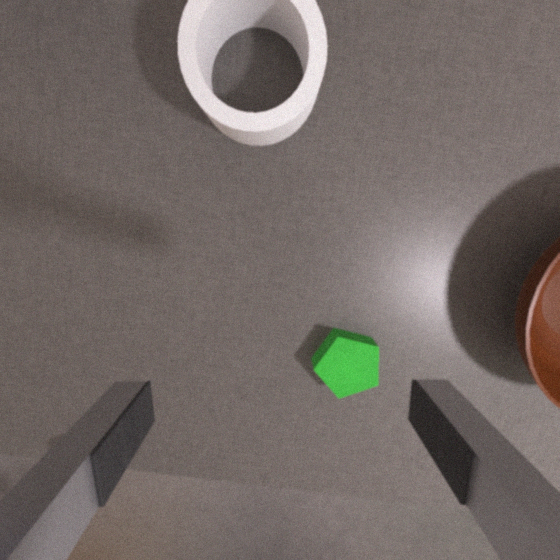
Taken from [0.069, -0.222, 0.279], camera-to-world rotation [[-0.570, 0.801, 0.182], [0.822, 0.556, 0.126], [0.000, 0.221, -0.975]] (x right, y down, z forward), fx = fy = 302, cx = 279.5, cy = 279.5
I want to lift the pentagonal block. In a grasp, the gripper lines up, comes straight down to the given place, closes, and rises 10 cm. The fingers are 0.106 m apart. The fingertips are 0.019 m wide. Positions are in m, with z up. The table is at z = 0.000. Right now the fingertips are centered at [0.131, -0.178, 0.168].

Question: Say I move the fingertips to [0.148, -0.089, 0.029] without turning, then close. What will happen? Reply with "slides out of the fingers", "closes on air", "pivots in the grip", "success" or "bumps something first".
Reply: closes on air

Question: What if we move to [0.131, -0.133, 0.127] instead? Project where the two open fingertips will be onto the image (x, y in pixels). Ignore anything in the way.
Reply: [253, 397] and [441, 396]

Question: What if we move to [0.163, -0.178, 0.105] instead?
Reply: [169, 376] and [335, 375]

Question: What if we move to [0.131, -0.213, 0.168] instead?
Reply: [78, 357] and [343, 355]

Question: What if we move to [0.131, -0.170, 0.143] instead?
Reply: [187, 377] and [400, 376]

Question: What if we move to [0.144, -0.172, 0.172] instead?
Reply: [147, 438] and [405, 436]

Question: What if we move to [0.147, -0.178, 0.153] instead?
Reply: [148, 406] and [373, 405]

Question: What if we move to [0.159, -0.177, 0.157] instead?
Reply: [135, 432] and [362, 430]

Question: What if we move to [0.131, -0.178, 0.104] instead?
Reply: [195, 337] and [366, 336]
